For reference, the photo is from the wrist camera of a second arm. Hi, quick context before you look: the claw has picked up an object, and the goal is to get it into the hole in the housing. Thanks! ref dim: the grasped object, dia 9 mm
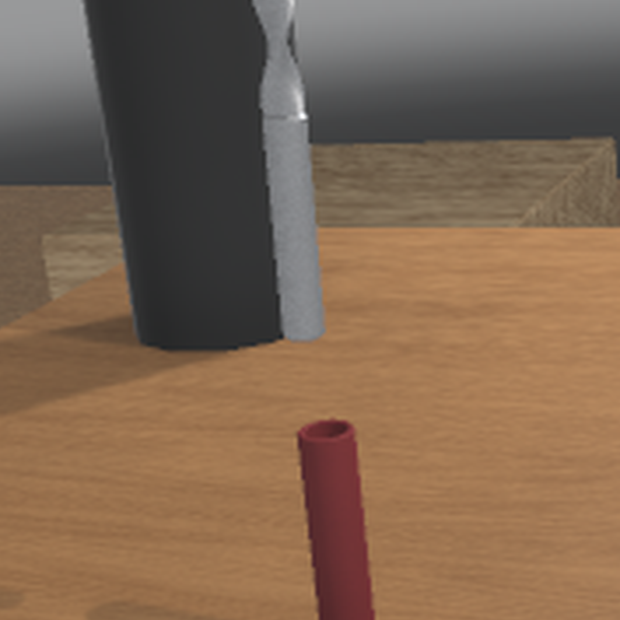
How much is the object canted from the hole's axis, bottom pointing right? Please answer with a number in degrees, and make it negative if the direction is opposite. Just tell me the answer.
-1
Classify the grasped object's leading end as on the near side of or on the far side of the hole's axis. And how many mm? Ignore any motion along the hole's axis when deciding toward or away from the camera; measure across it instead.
Near side, 1 mm
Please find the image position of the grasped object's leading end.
[304, 336]
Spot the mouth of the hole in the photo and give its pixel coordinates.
[325, 429]
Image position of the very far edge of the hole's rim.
[324, 421]
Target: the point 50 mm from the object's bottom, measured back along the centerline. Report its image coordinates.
[283, 102]
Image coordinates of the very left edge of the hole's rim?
[303, 431]
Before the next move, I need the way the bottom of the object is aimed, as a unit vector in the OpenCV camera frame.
[0.08, 0.92, 0.38]
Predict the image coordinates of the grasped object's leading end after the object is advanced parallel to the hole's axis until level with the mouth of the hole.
[315, 433]
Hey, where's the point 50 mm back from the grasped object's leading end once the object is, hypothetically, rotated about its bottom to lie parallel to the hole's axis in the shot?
[277, 102]
